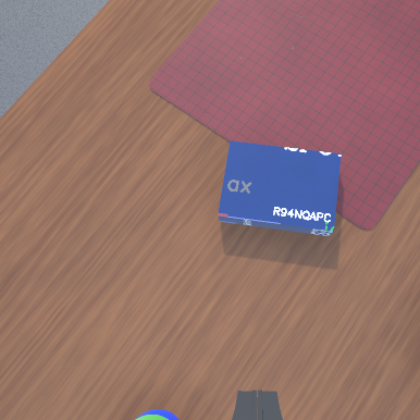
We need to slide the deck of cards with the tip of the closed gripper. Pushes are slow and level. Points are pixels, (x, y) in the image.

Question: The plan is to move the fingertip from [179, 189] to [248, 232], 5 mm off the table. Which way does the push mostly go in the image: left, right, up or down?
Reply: right

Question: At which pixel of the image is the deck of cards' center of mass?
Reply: [279, 188]

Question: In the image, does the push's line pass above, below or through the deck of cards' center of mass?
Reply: Below it

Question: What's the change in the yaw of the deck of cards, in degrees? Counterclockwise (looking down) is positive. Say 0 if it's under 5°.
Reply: 30
